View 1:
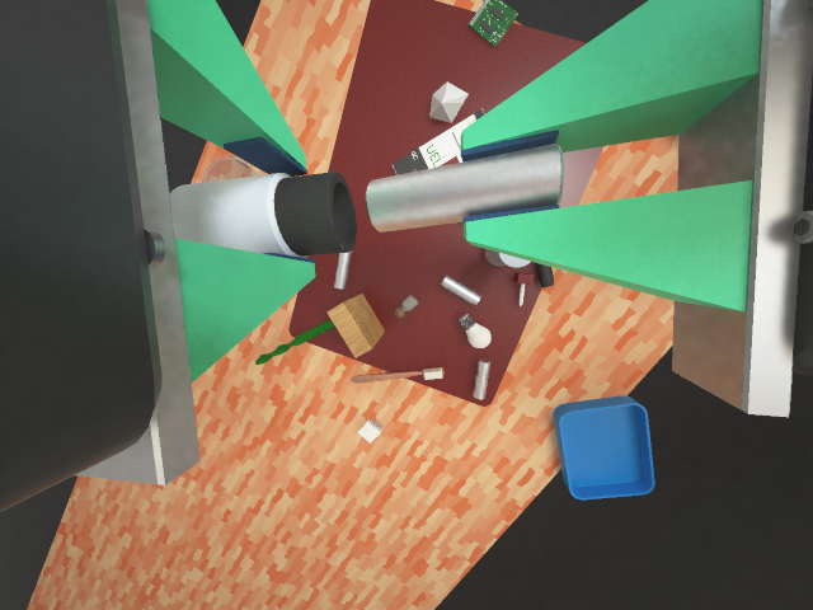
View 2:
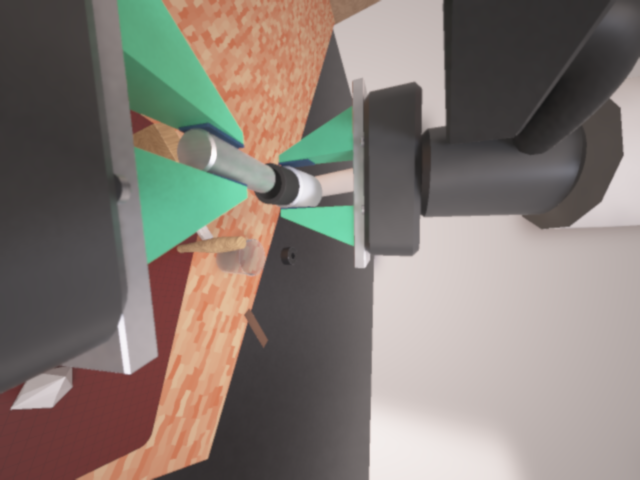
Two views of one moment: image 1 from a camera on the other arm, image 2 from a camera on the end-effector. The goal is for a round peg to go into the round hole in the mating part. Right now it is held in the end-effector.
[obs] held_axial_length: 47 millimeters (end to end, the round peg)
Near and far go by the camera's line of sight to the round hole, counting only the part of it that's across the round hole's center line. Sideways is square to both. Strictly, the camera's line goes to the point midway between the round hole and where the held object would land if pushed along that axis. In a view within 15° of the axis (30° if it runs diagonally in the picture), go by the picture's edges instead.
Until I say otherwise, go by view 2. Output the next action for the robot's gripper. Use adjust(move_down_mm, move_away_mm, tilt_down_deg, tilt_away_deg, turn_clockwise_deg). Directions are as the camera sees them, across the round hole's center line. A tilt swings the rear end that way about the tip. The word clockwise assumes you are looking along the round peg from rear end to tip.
adjust(1.7, 4.4, 4, 11, 0)
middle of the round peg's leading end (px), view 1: (375, 207)
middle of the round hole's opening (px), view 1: (344, 213)
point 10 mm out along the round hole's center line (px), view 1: (376, 210)
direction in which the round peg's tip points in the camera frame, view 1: [-0.94, 0.03, 0.34]
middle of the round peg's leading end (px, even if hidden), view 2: (263, 179)
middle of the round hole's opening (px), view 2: (268, 183)
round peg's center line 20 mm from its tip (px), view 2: (241, 170)
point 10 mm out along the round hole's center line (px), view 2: (257, 181)
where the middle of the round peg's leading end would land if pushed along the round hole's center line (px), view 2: (275, 182)
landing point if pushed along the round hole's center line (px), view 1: (339, 211)
